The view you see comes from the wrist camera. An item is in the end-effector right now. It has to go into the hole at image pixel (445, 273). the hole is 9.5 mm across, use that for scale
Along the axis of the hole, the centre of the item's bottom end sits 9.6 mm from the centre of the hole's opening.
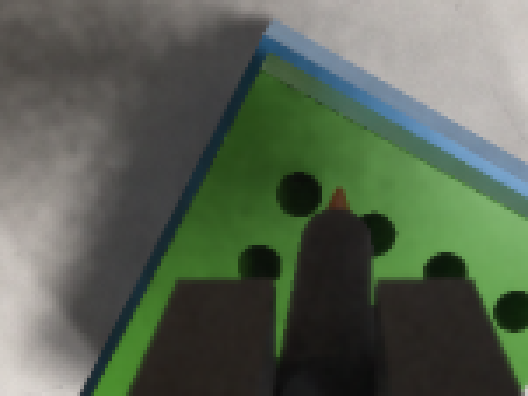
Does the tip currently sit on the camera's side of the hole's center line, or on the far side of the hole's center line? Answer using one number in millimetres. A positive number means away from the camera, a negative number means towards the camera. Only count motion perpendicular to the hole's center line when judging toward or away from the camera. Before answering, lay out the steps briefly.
Tip at (339, 190), hole at (445, 273)
Gap along the axis ≈ 9.6 mm
Pushed straight in, it lands at (339, 179)
Its miss has a component of 116.6 px towards the camera
Scale that way ≈ 4.68 px/mm
Offset = 116.6 / 4.68 = 24.9 mm
Final answer: -24.9
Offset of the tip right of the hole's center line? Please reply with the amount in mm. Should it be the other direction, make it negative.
-16.8
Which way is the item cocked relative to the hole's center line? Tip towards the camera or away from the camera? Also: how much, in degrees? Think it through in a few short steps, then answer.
Tip at (339, 190)
50 mm back along its center line: (333, 278)
If it were straight, that would be at (344, 267)
The difference has a component of 7.8 px away from the camera
At about 6.44 px/mm, that's 7.8 / 6.44 = 1.2 mm
Its rear end leans asin(1.2 / 50) = 1° that way, so its tip points towards the camera
Final answer: 1° towards
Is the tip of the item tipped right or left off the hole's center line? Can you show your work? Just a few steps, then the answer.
Tip at (339, 190)
50 mm back along its center line: (333, 278)
If it were straight, that would be at (344, 267)
The difference has a component of 13.5 px left
At about 6.71 px/mm, that's 13.5 / 6.71 = 2.0 mm
Its rear end leans asin(2.0 / 50) = 2° that way, so its tip points right
Final answer: right
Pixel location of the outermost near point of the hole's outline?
(440, 252)
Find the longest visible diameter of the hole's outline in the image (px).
45
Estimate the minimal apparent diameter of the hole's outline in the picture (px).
42
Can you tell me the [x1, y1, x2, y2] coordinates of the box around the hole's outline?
[422, 252, 467, 295]
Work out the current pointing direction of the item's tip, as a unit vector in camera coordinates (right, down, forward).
[0.03, -0.39, 0.92]
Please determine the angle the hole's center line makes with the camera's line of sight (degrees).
19
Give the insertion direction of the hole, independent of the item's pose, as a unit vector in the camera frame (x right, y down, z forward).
[0.00, -0.36, 0.93]
